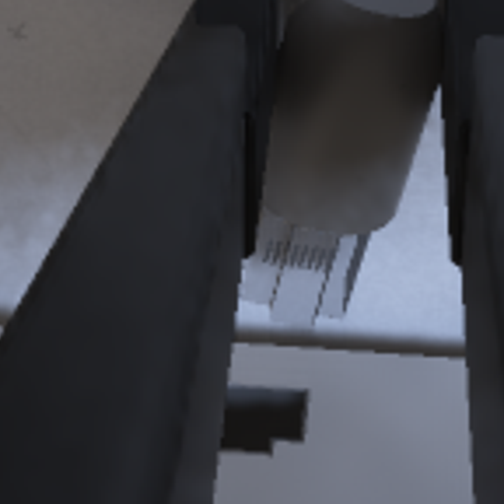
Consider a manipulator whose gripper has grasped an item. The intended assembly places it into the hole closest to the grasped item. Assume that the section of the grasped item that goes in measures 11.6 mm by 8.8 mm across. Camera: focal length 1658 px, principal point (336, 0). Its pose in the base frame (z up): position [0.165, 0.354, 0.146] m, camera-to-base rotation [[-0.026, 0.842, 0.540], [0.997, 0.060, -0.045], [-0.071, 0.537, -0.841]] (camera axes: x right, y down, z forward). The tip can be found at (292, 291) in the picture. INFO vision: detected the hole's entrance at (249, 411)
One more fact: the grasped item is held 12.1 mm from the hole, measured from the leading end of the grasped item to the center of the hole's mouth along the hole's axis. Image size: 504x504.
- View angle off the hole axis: 43°
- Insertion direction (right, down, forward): [-0.03, 0.84, 0.54]
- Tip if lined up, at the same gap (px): (249, 332)
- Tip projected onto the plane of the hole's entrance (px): (291, 369)

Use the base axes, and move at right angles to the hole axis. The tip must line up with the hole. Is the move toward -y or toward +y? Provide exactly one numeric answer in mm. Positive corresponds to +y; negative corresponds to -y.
-4

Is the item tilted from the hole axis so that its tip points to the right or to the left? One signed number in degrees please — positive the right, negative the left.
-11

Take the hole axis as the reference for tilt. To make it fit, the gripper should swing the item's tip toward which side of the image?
Right

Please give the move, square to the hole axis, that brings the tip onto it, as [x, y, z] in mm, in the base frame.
[0.0, -4.1, 7.0]

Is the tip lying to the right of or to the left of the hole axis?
Right

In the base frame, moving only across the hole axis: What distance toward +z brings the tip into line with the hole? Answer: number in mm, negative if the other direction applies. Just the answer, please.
+7

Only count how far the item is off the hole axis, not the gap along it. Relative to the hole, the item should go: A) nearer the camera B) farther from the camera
A

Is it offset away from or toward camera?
Away

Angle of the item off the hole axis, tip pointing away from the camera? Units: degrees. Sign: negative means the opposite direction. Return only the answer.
+2

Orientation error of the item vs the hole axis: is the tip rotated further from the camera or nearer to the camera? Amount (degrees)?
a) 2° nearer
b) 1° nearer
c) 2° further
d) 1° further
c

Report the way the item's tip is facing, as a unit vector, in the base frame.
[0.98, -0.20, -0.01]
